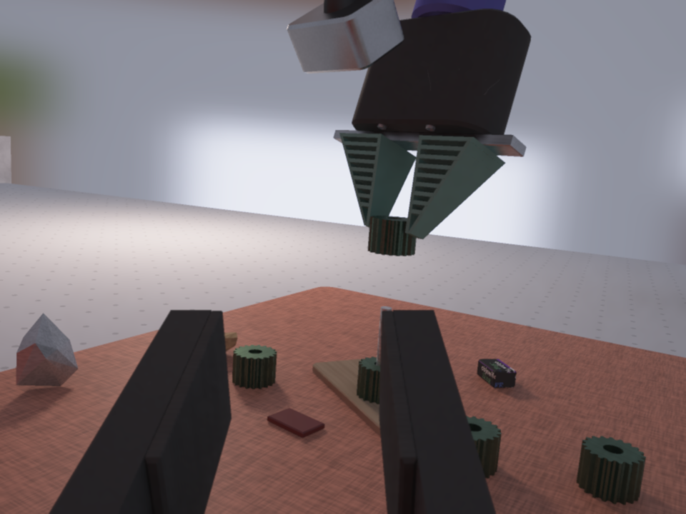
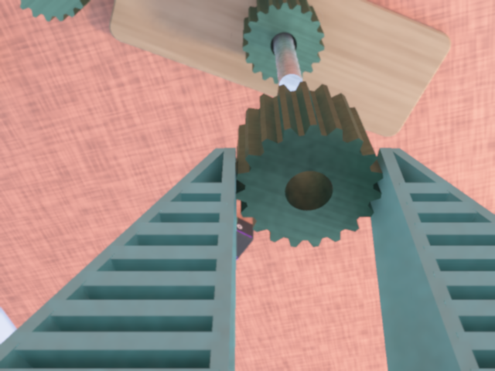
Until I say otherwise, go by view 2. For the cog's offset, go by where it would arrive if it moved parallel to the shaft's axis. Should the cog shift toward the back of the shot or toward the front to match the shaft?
Toward the back

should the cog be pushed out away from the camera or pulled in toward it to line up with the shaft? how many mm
pushed out away from the camera, 1 mm
